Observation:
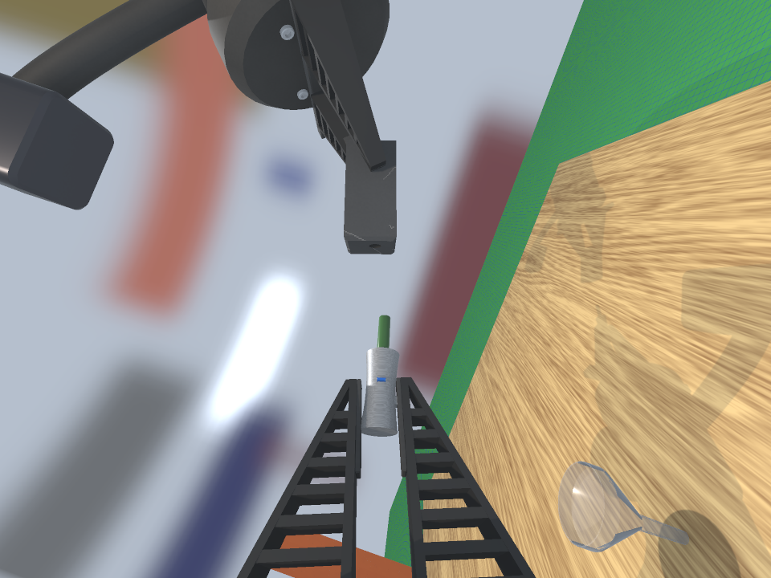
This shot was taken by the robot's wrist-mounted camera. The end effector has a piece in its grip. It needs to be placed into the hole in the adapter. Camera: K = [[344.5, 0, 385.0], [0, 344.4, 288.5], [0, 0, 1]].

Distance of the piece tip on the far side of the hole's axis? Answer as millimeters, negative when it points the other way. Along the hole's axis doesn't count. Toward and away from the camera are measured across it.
-0.9
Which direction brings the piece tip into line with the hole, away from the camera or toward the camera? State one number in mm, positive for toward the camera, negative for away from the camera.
-0.9
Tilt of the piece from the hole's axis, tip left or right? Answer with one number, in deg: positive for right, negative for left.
2.9
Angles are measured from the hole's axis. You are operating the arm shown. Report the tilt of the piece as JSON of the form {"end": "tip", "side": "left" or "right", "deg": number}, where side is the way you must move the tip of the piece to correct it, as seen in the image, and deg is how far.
{"end": "tip", "side": "left", "deg": 2.9}
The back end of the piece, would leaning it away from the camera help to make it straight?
Yes
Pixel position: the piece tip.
[384, 317]
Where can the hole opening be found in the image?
[375, 246]
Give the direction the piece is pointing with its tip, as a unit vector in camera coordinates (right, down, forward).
[0.05, -0.81, 0.59]
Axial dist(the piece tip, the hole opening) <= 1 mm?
no
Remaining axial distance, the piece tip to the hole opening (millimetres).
27.1 mm
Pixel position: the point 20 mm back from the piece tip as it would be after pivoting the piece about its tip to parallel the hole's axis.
[384, 375]
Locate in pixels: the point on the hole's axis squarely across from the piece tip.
[374, 318]
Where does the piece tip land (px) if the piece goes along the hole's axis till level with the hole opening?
[385, 245]
